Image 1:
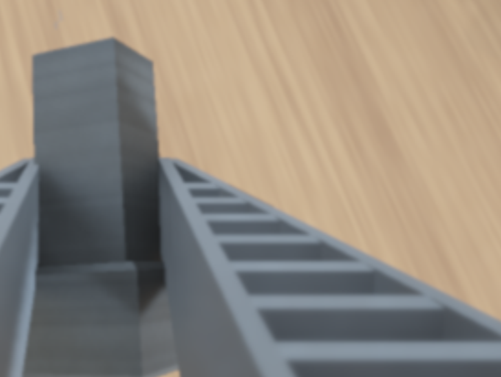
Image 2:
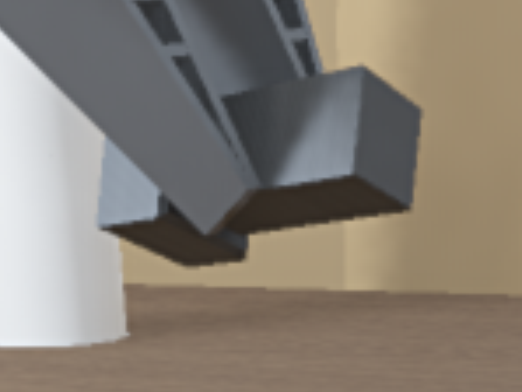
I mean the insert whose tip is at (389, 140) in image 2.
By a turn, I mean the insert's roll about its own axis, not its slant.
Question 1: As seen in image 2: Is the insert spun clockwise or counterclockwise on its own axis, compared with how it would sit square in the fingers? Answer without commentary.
Clockwise
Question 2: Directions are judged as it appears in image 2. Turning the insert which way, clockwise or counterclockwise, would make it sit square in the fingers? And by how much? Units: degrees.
27.8° counterclockwise
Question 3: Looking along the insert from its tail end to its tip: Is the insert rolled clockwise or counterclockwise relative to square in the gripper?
Counterclockwise
